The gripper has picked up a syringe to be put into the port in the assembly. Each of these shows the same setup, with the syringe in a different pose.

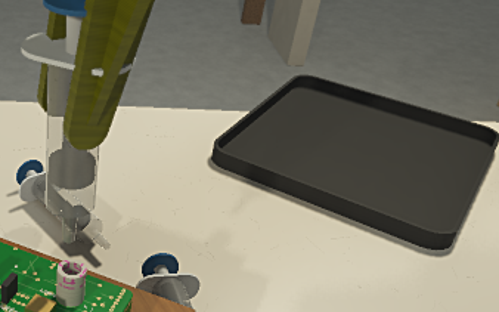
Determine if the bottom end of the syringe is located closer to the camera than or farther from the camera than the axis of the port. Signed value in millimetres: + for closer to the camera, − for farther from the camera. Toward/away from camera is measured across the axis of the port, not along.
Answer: -4
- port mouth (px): [71, 268]
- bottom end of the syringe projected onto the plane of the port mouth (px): [67, 261]

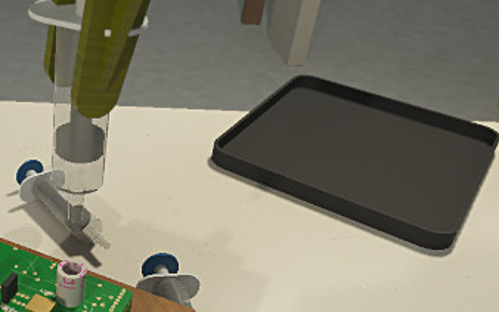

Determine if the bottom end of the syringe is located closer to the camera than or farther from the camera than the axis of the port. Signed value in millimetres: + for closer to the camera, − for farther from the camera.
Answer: 0
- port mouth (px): [71, 268]
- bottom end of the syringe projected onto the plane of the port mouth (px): [71, 268]

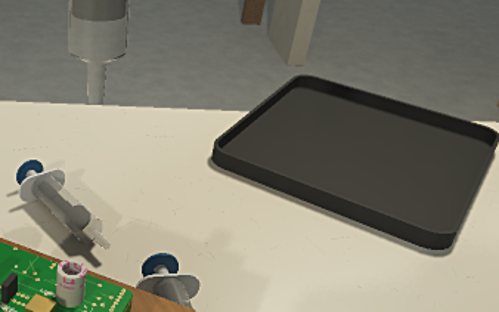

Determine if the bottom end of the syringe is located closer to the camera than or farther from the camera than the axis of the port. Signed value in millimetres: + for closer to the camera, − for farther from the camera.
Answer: -1
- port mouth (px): [71, 268]
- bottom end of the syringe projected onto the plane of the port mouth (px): [83, 266]

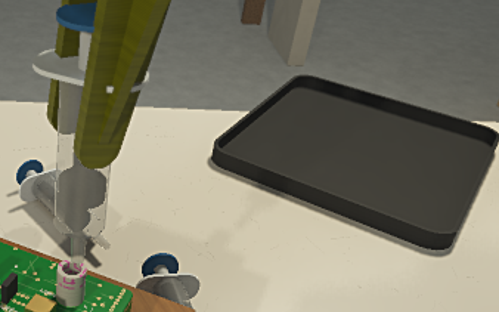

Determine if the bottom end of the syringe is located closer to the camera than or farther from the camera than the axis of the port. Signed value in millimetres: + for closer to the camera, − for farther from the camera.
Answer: 4
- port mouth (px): [71, 268]
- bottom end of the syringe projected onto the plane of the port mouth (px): [76, 277]

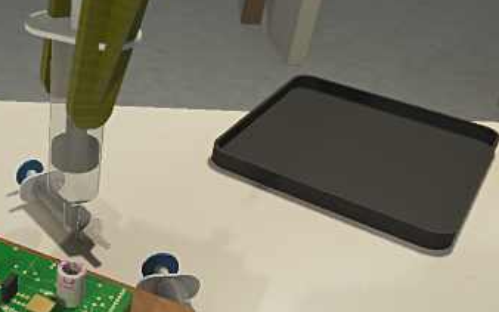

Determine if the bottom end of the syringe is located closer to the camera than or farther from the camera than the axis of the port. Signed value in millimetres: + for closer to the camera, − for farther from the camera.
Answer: 0
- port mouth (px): [71, 268]
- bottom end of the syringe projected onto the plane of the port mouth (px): [68, 267]
